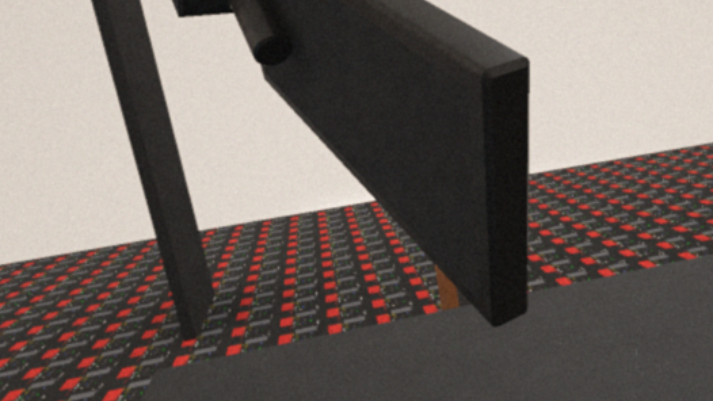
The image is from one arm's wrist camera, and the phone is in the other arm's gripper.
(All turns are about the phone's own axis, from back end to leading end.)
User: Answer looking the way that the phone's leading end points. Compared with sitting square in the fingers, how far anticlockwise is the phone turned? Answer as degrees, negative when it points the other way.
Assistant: -9
